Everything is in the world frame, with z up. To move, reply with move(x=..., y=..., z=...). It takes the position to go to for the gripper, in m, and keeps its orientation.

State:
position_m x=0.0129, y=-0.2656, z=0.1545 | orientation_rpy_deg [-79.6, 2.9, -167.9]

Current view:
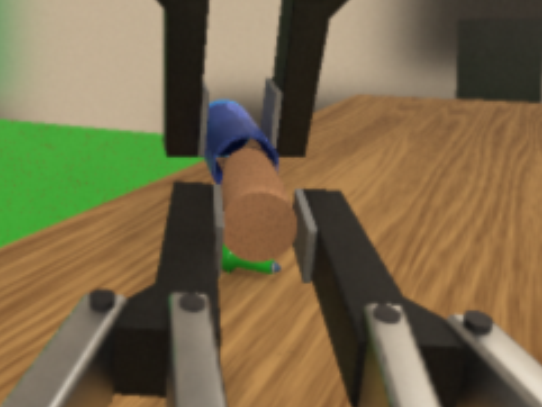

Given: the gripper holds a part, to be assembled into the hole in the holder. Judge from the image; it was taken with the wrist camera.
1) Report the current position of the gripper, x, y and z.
x=0.0129, y=-0.2656, z=0.1545
